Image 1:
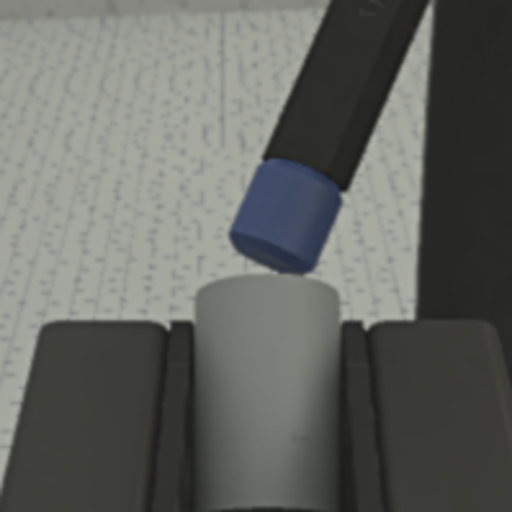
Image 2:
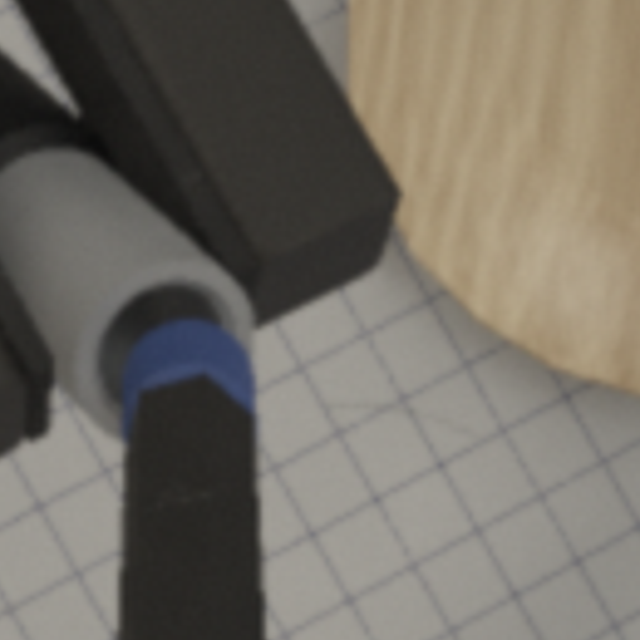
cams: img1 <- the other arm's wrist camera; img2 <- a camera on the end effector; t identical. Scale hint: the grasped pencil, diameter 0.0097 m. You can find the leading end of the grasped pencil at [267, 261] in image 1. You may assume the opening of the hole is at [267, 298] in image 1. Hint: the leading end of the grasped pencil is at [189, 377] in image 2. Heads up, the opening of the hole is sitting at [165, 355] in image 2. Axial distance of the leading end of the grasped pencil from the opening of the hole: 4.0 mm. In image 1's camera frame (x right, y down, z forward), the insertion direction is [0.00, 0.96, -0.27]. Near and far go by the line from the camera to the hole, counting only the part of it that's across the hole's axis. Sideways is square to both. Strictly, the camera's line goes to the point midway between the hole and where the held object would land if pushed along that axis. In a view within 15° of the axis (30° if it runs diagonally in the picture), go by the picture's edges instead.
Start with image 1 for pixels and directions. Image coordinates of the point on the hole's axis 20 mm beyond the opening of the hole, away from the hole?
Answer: [267, 118]

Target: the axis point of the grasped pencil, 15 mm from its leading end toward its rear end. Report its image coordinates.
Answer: [324, 130]

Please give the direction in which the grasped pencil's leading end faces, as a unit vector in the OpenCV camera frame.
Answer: [-0.39, 0.91, -0.10]

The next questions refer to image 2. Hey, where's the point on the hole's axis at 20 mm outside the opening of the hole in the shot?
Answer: [285, 472]

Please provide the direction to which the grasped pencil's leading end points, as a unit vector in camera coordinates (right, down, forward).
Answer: [0.01, -0.60, 0.80]

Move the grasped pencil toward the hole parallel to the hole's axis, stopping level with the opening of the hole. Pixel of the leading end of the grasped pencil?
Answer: [166, 355]

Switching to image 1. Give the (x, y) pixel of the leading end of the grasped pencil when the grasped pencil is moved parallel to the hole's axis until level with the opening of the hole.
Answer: [267, 298]

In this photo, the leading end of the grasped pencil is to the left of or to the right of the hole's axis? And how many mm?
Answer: 0 mm

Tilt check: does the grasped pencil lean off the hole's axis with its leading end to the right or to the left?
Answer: left

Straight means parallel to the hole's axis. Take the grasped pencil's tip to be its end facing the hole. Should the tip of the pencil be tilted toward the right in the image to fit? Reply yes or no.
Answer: yes

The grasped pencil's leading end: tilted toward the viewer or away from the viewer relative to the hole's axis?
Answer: away
